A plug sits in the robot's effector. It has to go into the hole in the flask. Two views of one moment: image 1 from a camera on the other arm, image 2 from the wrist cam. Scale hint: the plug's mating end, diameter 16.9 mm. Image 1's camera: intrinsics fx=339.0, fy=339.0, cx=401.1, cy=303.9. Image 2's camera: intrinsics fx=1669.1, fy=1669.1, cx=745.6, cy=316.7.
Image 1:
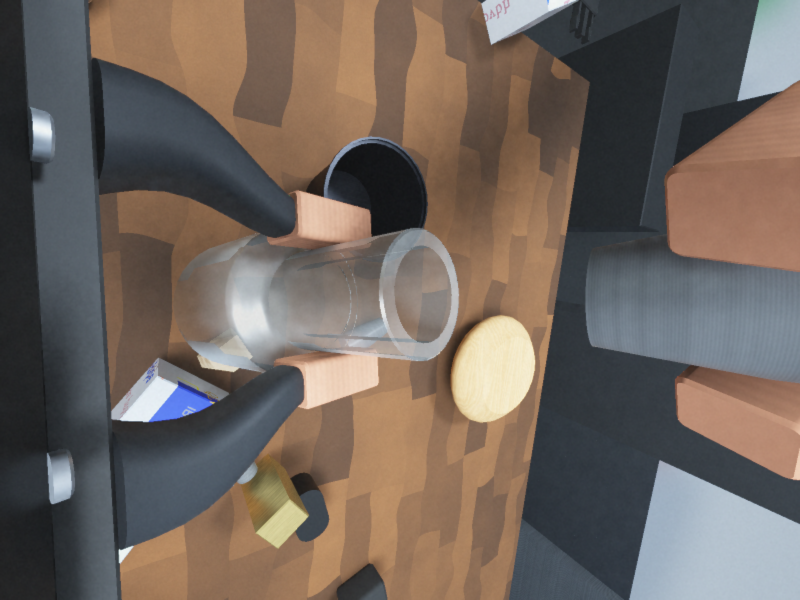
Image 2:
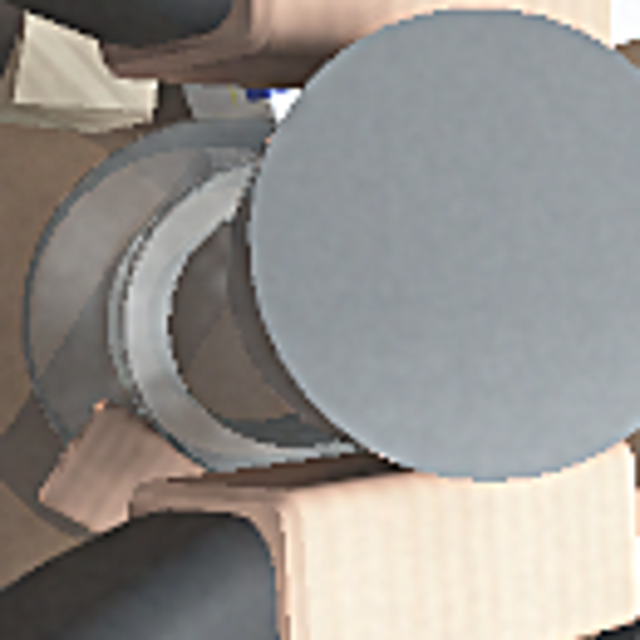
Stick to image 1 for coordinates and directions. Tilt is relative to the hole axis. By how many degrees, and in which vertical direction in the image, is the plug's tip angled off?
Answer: 2° up
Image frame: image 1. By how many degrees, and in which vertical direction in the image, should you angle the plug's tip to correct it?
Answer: 2° down
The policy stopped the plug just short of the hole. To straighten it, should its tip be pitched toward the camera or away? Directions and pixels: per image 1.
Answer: Its tip should be pitched away from the camera.
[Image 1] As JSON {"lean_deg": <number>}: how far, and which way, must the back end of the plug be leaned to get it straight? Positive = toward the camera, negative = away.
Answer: {"lean_deg": 2}
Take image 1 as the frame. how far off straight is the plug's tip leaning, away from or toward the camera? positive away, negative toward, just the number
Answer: -2°
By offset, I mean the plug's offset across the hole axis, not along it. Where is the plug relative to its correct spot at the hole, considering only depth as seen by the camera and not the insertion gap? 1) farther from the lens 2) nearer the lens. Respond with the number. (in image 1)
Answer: 1
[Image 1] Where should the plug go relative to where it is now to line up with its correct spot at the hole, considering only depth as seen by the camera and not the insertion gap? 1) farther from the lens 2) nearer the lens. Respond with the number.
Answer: 2
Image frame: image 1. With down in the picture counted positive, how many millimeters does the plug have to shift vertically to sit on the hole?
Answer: -1.6 mm
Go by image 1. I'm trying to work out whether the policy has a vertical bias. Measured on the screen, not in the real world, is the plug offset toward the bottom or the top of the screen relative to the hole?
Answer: Bottom
